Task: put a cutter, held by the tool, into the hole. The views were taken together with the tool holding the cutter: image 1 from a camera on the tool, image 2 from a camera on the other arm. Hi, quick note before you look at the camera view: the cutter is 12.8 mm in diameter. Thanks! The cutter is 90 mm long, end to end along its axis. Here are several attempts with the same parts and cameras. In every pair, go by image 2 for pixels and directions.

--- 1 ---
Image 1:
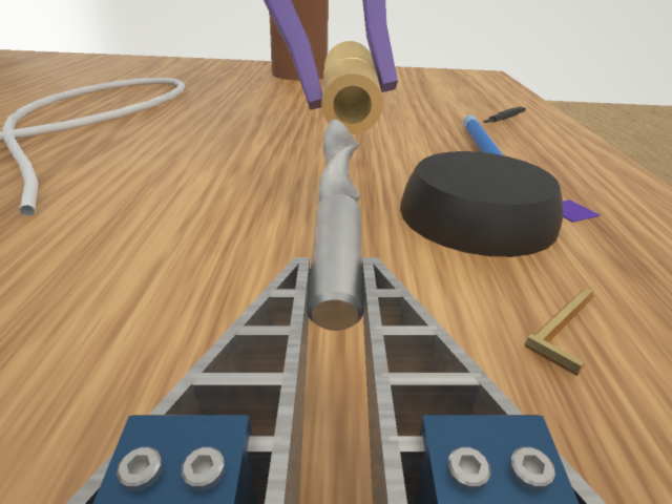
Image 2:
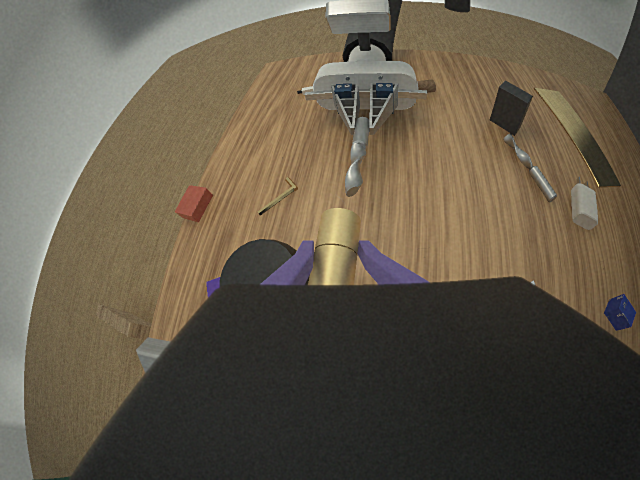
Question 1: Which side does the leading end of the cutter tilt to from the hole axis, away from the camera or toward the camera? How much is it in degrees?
Toward, 3 deg
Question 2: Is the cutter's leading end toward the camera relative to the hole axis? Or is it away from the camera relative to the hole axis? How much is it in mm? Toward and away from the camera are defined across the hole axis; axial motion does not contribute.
Away, 1.2 mm
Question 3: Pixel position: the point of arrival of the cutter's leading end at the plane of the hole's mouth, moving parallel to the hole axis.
[348, 221]

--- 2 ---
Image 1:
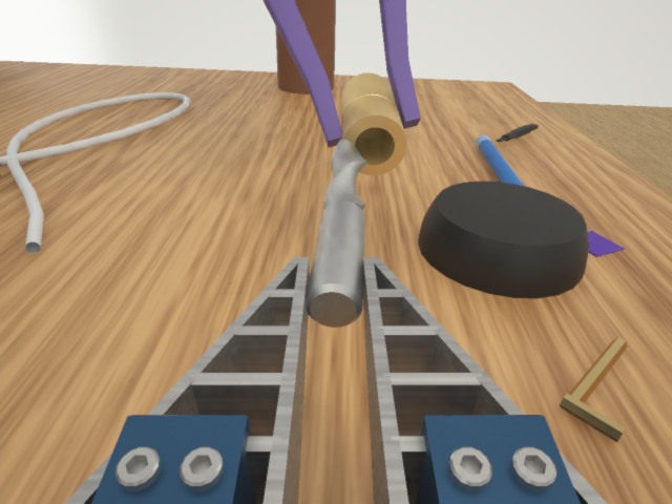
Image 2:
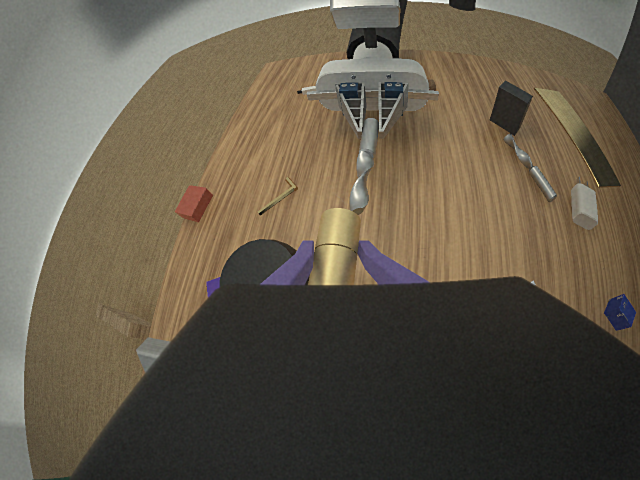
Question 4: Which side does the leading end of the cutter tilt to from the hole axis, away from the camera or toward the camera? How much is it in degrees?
Away, 3 deg
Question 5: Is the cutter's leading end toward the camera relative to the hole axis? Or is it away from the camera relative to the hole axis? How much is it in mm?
Toward, 1.7 mm
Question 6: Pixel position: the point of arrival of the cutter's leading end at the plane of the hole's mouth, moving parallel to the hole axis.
[356, 220]

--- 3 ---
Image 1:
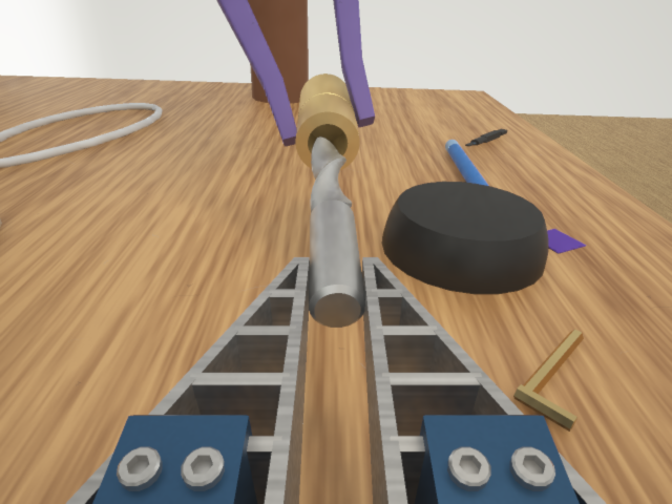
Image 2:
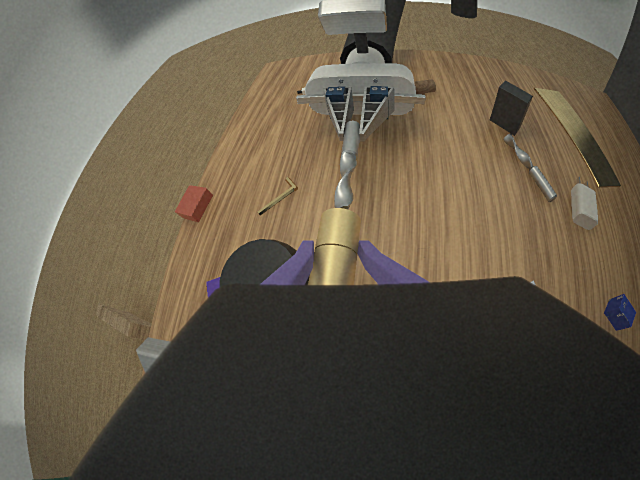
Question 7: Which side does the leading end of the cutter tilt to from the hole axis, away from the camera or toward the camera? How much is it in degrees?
0 deg
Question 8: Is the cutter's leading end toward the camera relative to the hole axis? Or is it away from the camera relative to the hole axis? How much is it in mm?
0.0 mm
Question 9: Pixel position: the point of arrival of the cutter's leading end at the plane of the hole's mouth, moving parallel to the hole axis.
[340, 219]

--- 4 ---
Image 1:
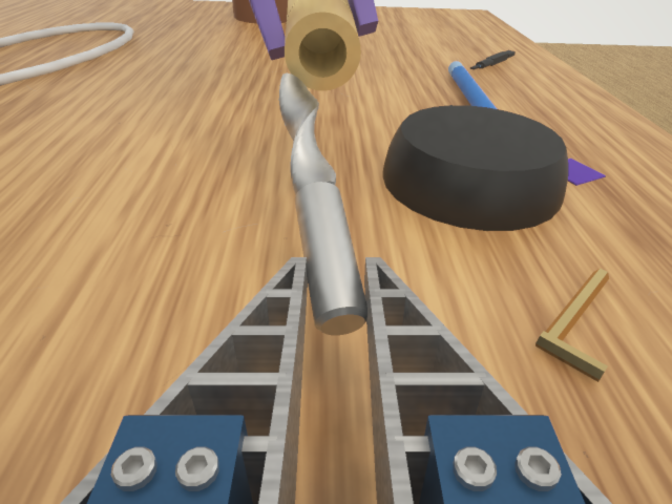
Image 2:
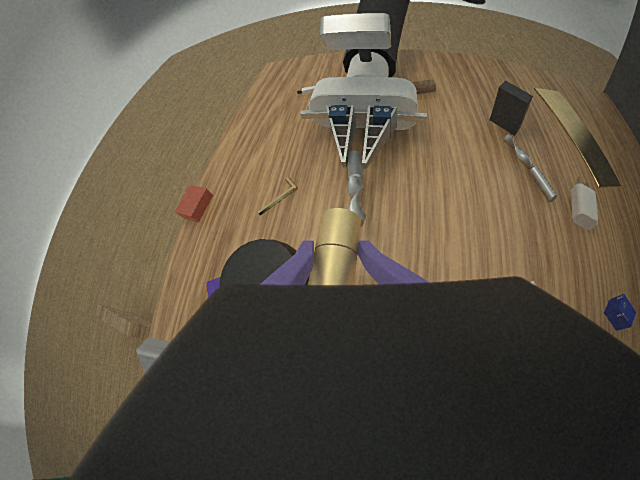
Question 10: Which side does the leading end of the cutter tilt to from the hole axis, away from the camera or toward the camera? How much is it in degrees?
Toward, 13 deg
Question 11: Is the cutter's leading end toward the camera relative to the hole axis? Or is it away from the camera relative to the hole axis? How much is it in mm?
Away, 8.4 mm
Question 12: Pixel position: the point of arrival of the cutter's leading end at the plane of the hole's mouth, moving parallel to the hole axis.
[356, 228]

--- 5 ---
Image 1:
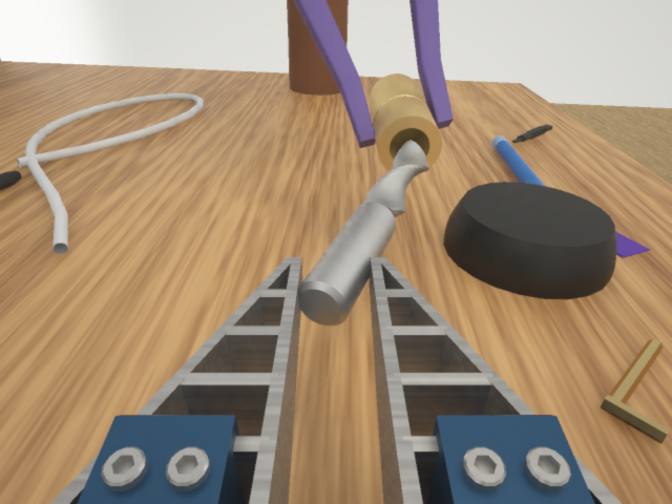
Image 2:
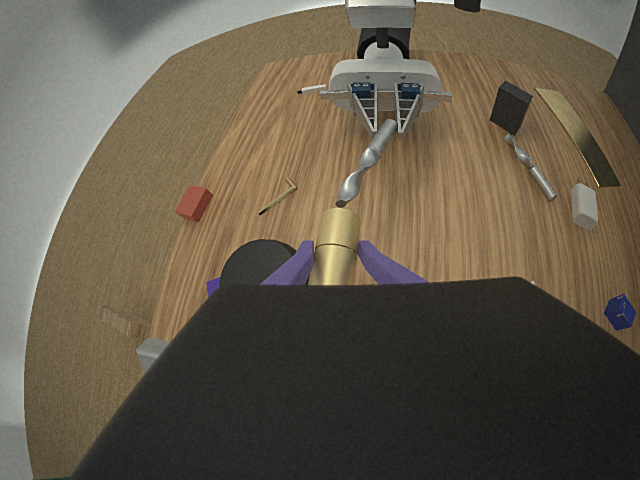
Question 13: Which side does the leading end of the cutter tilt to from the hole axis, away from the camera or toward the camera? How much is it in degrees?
Away, 6 deg
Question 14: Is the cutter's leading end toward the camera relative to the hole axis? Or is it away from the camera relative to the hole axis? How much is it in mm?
Toward, 1.4 mm
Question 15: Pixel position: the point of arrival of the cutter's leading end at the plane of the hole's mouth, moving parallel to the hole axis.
[338, 218]

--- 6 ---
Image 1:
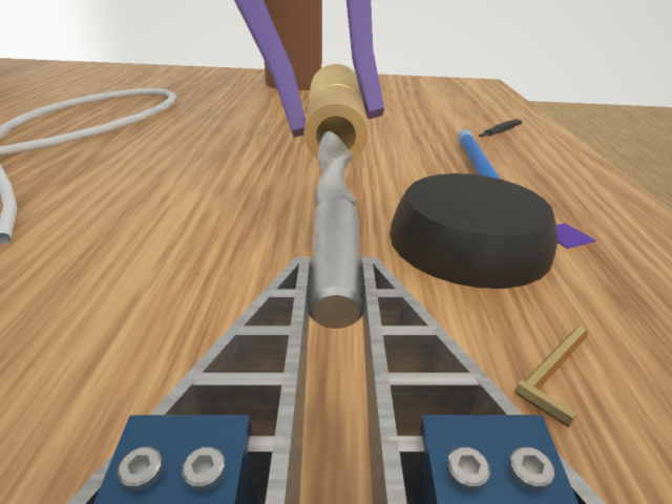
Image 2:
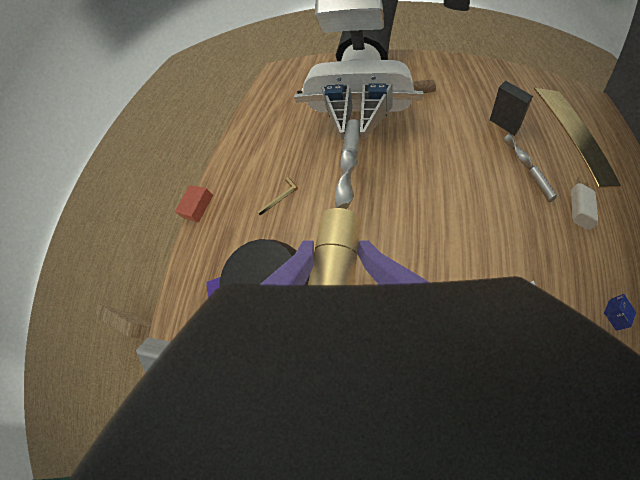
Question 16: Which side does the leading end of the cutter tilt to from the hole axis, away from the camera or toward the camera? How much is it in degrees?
0 deg
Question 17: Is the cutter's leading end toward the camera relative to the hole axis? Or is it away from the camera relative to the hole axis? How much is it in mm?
0.0 mm
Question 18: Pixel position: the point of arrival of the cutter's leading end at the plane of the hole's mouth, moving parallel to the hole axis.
[340, 219]
